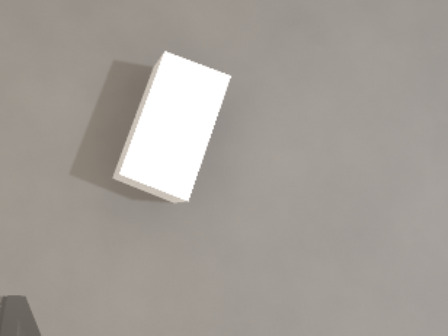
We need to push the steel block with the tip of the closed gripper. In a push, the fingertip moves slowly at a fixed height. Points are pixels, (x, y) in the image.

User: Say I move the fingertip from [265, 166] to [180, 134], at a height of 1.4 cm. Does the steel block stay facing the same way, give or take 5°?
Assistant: Yes
